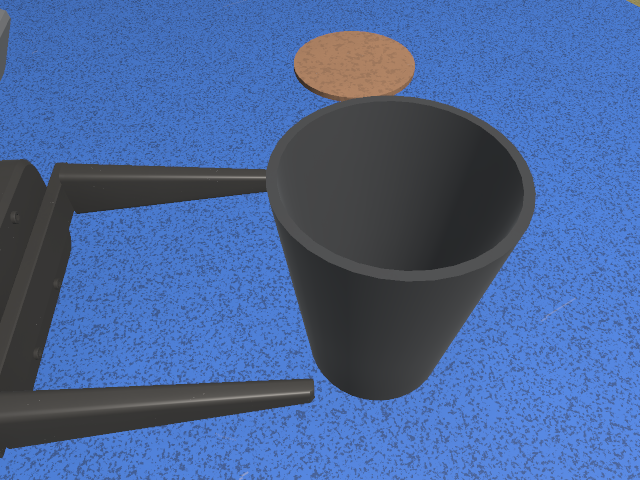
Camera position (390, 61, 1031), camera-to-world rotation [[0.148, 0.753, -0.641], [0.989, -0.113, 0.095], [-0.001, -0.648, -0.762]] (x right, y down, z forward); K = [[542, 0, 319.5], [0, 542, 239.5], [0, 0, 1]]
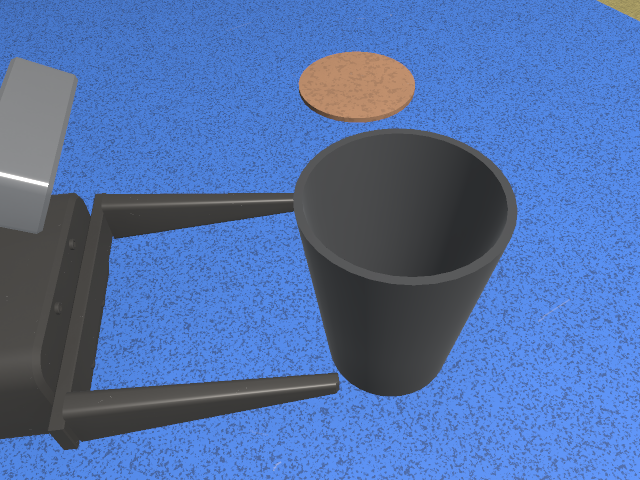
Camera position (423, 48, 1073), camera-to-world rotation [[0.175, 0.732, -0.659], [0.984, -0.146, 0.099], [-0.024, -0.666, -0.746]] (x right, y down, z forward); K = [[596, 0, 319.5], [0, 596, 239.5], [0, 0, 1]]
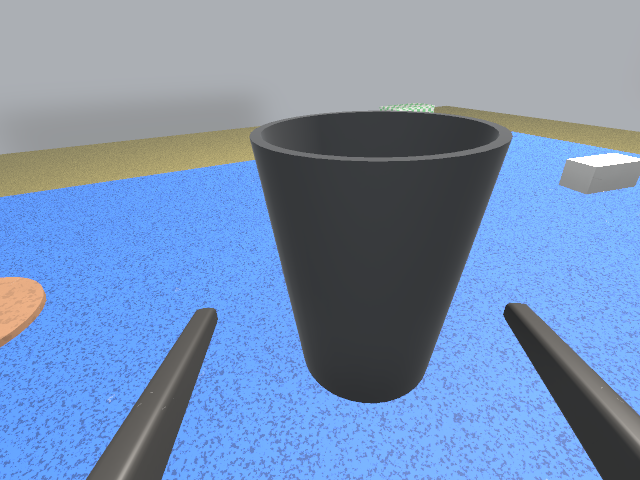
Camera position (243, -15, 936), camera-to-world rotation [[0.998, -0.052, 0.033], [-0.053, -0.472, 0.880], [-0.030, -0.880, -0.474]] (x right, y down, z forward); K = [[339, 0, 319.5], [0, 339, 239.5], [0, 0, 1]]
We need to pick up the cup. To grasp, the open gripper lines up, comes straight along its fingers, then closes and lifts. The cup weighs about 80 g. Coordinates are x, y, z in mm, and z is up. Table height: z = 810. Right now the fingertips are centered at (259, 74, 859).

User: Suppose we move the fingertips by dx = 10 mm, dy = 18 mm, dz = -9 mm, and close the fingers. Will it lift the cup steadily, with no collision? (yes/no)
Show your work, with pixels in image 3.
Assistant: Open fingertips: (254, 300) and (498, 296)
Their height above the table: 40 mm
Way in: clear.
The fingers overlap it by 23 mm from their tips.
Width at the pads: 63 mm
Once gripped, the pads press on it about 20° from head-on.
Weight: about 80 g
Center of mass: (368, 263)
The pads can hold that.
Answer: yes

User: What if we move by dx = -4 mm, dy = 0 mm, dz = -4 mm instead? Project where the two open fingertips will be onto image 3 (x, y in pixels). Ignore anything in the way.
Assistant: (208, 324) and (490, 320)

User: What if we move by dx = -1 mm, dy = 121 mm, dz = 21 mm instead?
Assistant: (250, 159) and (406, 155)

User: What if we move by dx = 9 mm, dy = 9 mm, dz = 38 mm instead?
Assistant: (232, 201) and (547, 193)

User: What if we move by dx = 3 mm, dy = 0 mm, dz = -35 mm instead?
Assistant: (240, 383) and (490, 380)

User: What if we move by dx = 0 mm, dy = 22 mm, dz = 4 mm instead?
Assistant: (227, 269) and (476, 264)

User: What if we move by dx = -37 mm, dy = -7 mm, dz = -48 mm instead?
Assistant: (137, 428) and (389, 426)

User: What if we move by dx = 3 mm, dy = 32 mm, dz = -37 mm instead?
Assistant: (251, 330) and (456, 327)
